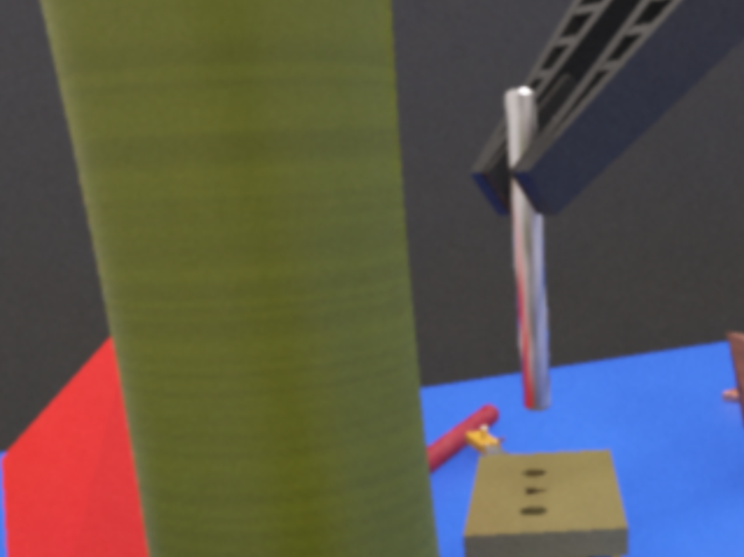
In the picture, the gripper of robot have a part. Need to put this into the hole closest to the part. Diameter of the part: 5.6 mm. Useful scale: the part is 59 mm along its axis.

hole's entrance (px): (533, 511)
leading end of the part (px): (537, 409)
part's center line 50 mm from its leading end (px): (522, 141)
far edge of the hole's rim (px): (532, 506)
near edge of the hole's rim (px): (533, 515)
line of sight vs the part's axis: 81°
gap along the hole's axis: 20.6 mm
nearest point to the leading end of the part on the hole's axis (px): (527, 411)
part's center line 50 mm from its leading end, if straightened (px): (522, 140)
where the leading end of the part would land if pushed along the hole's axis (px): (542, 508)

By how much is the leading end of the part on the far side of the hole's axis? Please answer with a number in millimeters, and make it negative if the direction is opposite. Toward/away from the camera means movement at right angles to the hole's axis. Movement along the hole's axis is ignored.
1.5

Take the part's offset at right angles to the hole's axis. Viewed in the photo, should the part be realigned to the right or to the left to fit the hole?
Left

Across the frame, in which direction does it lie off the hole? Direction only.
right

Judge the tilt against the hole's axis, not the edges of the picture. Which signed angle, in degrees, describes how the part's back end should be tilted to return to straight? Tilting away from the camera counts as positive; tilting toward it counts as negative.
-3°
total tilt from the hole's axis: 3°
